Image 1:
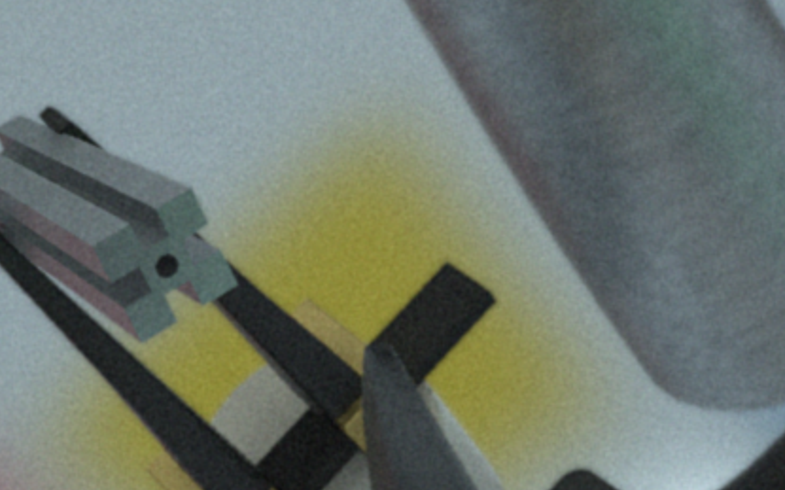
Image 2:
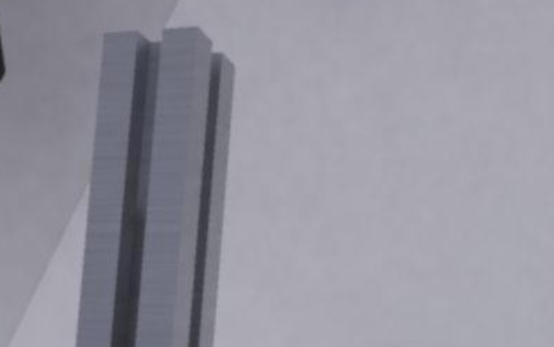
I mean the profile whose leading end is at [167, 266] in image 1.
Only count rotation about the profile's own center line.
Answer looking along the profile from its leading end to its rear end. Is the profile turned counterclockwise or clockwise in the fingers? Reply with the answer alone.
clockwise

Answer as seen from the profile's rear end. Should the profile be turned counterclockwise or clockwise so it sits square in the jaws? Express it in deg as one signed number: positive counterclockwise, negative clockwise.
-18

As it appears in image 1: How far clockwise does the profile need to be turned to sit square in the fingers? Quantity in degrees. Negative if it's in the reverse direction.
-18
